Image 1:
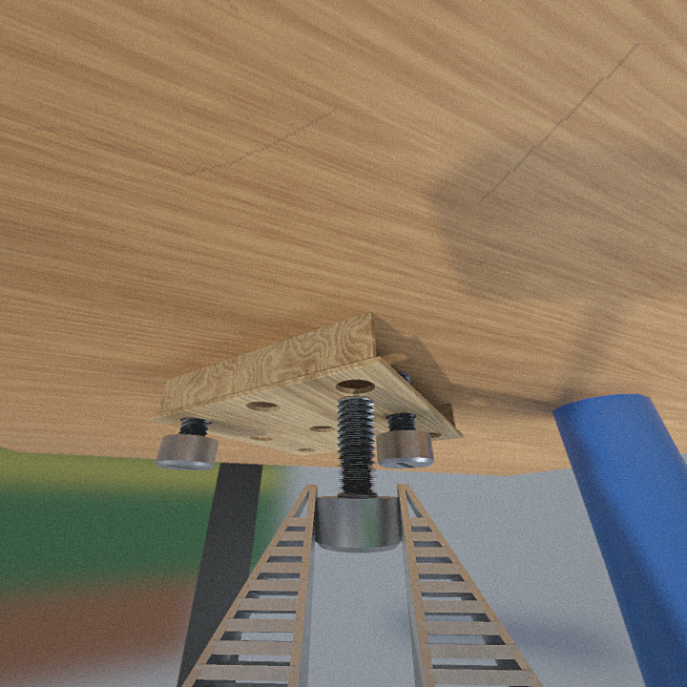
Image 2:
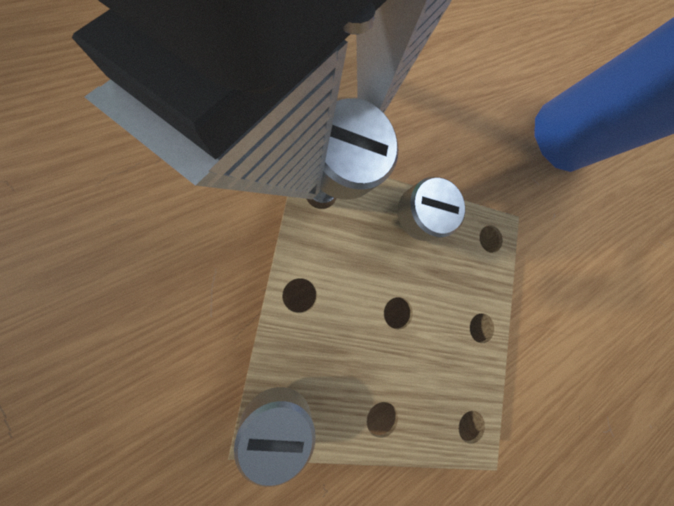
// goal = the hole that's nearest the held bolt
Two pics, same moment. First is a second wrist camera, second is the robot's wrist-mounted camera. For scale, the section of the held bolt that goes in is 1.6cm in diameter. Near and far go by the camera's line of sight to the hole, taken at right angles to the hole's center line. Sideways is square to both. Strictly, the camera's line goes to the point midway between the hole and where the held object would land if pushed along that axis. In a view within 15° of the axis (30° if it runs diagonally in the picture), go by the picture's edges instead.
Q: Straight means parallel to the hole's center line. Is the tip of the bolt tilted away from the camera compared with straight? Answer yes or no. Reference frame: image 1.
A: no

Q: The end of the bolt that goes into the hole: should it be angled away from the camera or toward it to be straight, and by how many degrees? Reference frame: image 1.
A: Away from the camera, 4°

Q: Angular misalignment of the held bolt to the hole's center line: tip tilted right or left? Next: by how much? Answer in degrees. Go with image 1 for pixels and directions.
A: 0°

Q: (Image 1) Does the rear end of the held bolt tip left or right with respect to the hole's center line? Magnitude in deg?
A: 0°

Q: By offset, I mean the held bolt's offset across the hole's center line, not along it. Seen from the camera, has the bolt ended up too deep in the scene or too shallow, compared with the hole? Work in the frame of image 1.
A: Too shallow

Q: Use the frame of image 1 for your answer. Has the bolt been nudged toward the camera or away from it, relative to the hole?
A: Toward it
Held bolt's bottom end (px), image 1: [355, 400]
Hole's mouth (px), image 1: [355, 387]
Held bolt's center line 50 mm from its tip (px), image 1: [358, 539]
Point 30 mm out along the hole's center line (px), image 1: [356, 459]
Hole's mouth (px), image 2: [321, 193]
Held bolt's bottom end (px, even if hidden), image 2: [321, 187]
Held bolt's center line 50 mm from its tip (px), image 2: [356, 142]
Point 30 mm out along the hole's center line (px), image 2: [333, 170]
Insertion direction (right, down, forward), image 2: [-0.23, 0.10, 0.97]
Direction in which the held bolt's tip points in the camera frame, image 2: [-0.28, 0.05, 0.96]
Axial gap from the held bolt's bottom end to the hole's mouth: 0.64 cm
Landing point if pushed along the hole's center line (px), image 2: [319, 192]
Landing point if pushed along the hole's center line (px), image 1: [355, 386]
